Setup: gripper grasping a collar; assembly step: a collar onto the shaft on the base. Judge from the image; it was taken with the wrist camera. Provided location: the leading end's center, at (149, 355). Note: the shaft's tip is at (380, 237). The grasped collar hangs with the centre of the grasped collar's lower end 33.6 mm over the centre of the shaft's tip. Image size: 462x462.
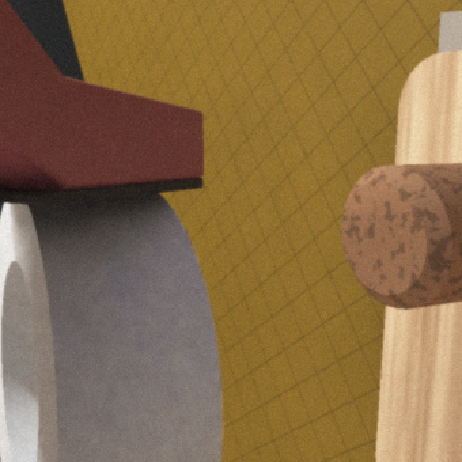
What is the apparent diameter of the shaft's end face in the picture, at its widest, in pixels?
115 px
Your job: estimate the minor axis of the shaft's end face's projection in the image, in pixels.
83 px
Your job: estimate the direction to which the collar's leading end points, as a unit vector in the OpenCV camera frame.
[0.95, 0.00, 0.32]
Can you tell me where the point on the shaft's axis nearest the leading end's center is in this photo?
(146, 258)
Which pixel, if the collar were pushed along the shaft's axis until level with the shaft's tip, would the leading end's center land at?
(384, 319)
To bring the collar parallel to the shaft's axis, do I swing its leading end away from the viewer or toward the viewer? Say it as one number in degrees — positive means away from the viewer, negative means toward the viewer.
6.5
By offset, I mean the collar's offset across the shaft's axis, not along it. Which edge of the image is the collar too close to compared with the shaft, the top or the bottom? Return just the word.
bottom
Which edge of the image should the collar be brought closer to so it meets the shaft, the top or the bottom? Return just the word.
top
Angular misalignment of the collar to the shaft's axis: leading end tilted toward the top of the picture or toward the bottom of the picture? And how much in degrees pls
down, 1.9°
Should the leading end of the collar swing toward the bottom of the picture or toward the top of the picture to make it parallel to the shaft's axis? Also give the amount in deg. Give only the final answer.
up, 1.9°
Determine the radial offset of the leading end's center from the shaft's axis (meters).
0.0103 m
